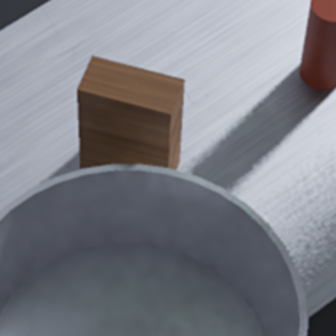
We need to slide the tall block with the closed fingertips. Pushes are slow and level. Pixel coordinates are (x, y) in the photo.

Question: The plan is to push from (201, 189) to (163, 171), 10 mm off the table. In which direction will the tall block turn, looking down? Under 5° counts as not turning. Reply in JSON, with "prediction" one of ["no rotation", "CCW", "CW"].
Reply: {"prediction": "no rotation"}
